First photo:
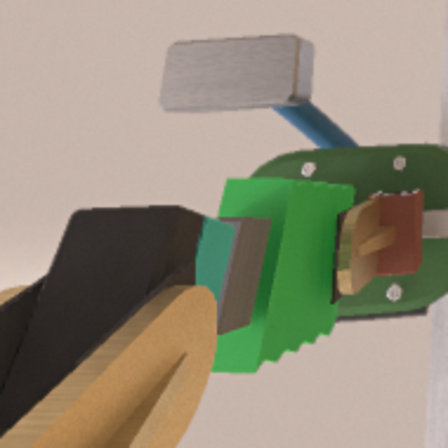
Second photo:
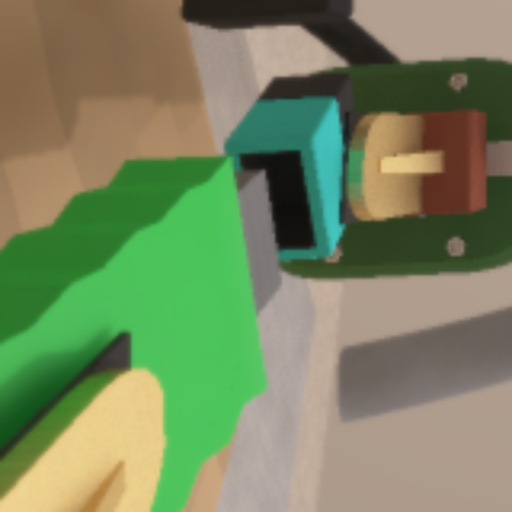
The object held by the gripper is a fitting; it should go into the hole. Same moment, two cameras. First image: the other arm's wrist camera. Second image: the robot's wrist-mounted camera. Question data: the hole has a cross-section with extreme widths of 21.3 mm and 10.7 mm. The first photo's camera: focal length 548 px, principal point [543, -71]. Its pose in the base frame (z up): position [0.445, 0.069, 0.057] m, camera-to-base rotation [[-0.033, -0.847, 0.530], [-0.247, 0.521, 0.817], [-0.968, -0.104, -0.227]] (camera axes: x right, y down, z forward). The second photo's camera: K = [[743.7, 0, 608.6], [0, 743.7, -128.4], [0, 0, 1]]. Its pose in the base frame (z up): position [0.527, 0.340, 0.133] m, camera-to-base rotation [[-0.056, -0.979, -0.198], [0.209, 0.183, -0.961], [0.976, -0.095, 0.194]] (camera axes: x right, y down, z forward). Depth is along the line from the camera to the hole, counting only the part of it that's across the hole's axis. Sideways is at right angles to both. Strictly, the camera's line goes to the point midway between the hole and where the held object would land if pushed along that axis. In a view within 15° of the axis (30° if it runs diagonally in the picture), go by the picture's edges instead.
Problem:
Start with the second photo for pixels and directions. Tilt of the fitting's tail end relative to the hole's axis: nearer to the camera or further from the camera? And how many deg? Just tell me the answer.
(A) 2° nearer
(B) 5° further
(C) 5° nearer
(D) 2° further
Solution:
A
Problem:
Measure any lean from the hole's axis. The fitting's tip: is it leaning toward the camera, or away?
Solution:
away
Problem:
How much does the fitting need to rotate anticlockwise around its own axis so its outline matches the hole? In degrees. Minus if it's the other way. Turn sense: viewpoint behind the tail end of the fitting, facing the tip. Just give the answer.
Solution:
-4
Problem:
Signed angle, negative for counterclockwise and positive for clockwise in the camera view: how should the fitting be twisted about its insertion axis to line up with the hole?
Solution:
4°
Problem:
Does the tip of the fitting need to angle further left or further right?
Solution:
Further left
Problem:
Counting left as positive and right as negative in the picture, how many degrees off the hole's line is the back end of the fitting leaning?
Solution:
11°
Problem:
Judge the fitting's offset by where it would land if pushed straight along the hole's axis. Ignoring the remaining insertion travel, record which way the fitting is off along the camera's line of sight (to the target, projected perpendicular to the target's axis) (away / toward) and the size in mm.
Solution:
Toward, 6 mm
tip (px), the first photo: [206, 274]
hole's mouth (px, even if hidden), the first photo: [168, 312]
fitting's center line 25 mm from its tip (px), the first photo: [267, 264]
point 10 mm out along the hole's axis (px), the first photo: [192, 313]
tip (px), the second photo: [246, 226]
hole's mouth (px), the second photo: [278, 201]
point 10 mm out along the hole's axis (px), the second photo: [256, 240]
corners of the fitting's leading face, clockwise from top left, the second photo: [210, 172], [264, 170], [281, 280], [228, 281]
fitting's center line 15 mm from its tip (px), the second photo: [186, 285]
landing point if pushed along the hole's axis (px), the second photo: [280, 170]
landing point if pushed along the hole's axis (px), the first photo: [173, 269]
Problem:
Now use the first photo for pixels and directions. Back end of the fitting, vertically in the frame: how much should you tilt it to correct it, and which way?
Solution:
9°, down
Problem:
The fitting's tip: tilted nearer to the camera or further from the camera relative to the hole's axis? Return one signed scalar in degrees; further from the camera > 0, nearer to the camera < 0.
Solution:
+7
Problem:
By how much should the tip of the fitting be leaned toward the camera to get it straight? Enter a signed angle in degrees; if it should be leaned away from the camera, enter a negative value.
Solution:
7°
